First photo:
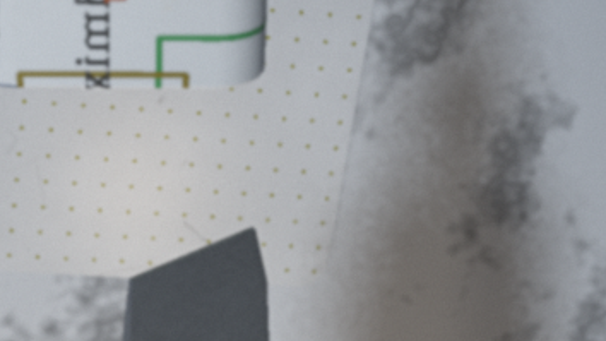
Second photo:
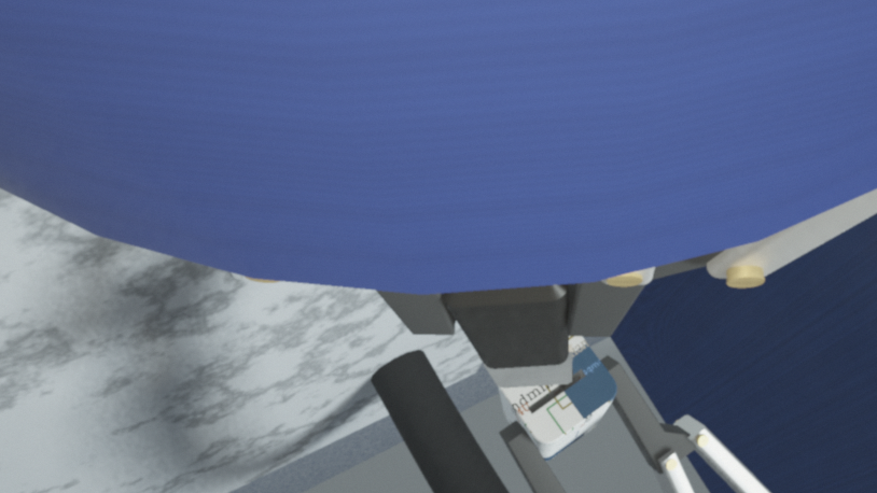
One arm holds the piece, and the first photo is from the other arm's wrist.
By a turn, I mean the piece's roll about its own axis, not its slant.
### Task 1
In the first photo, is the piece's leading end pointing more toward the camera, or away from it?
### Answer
toward
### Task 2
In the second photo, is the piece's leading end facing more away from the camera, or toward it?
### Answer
away
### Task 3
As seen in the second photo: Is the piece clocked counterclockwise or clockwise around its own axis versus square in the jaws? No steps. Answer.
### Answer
counterclockwise
